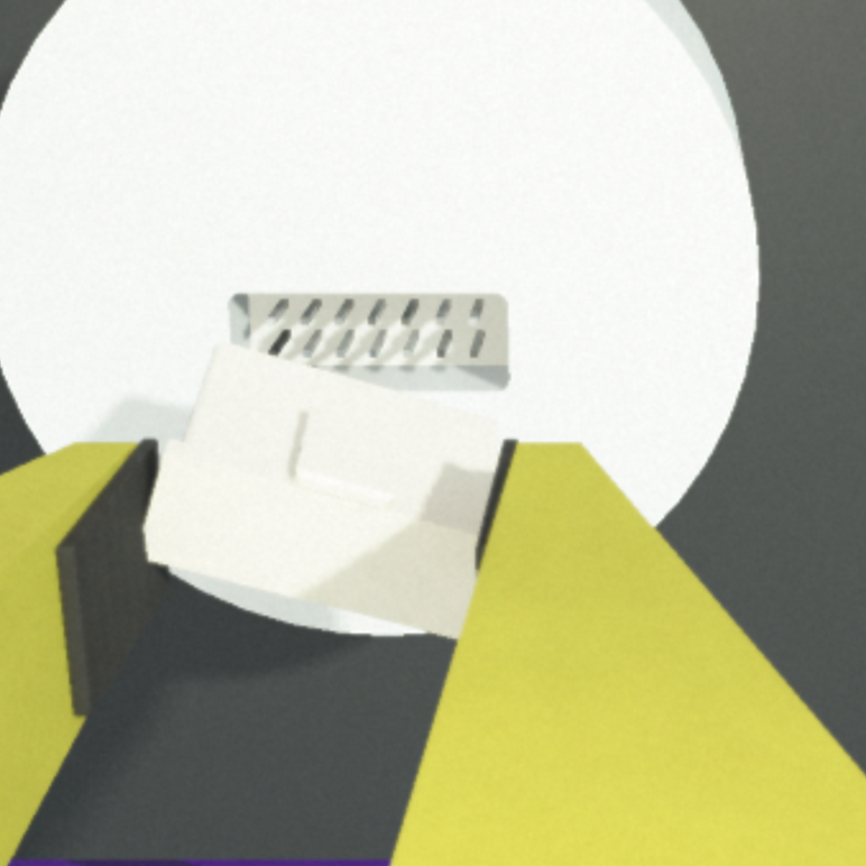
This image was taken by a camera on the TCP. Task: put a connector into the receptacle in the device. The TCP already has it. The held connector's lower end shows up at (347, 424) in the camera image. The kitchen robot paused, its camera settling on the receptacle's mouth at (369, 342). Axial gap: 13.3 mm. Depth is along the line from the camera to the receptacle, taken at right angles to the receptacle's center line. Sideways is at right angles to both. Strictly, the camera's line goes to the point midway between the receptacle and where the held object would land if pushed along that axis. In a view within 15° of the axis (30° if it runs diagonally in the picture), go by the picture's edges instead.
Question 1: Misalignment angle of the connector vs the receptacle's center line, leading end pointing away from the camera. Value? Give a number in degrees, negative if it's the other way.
-5

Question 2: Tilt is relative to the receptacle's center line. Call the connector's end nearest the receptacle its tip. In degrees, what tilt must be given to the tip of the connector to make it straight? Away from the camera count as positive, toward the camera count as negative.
+5°

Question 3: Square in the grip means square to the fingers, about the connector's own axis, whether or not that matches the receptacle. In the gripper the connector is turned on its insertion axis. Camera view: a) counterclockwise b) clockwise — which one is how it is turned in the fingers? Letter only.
b

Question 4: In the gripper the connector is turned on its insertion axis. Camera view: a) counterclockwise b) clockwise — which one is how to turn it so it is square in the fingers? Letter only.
a

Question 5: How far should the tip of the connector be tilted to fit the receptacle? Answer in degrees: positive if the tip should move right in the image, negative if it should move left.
+7°

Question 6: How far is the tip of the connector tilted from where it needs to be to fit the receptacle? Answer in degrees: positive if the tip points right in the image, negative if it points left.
-7°

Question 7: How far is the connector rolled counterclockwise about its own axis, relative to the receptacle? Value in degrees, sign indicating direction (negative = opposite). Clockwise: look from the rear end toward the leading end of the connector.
-19

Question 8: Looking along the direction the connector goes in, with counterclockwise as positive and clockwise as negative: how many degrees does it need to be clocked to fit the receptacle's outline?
19°

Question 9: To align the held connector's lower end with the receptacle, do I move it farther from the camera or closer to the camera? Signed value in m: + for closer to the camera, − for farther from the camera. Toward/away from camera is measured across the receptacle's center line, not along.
0.0027

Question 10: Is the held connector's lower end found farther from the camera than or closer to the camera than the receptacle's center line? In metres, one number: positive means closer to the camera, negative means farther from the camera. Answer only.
-0.0027

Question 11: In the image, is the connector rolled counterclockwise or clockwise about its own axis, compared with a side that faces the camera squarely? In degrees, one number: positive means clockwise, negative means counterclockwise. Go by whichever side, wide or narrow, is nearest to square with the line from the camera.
7

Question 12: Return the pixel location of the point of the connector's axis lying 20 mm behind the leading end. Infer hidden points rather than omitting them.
(325, 545)

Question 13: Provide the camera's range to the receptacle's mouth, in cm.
17.2 cm

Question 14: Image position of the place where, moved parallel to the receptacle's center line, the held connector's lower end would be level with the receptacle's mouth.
(371, 376)

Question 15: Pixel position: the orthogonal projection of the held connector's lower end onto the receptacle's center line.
(345, 388)
